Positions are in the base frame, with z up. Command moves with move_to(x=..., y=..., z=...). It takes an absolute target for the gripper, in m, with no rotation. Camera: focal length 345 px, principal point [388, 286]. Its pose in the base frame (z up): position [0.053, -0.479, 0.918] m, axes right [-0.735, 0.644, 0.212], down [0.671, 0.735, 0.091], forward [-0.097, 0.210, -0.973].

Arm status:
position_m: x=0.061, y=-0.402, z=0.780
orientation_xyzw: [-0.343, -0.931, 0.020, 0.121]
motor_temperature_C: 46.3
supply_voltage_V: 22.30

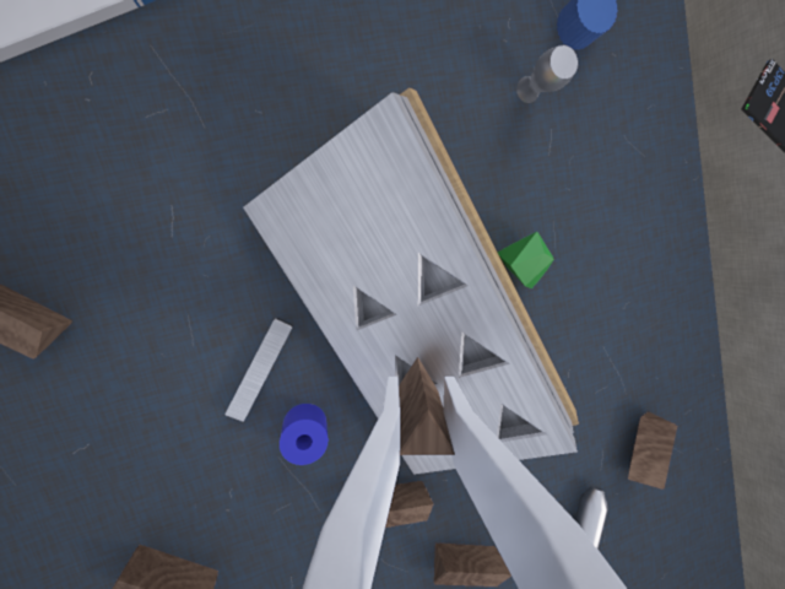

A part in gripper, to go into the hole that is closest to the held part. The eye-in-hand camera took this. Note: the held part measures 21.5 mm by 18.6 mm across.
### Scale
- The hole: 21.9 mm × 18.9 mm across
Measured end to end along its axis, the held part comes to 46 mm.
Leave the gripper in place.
move_to(x=0.061, y=-0.402, z=0.780)
